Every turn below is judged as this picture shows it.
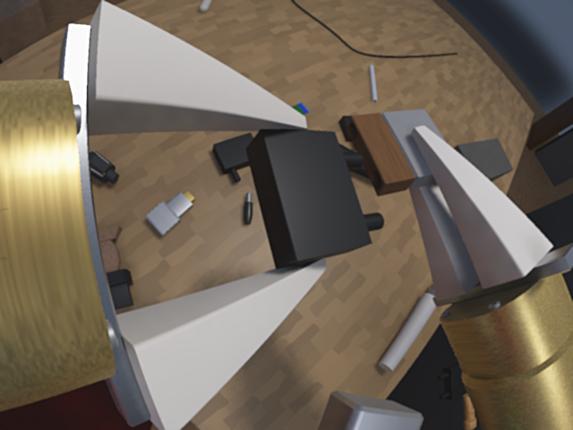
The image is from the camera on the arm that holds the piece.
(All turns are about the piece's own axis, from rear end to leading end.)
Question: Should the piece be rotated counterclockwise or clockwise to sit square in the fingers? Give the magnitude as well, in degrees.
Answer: Clockwise, 17.7 degrees
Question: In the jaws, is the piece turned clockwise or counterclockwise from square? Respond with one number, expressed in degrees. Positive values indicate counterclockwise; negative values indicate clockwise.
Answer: 17.7
